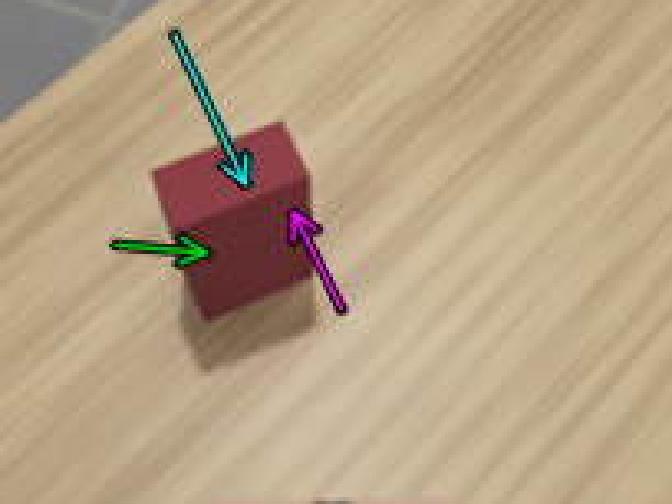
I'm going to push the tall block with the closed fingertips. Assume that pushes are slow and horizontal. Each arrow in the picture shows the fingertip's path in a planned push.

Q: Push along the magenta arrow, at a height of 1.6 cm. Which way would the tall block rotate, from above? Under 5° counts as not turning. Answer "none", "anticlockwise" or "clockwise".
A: anticlockwise
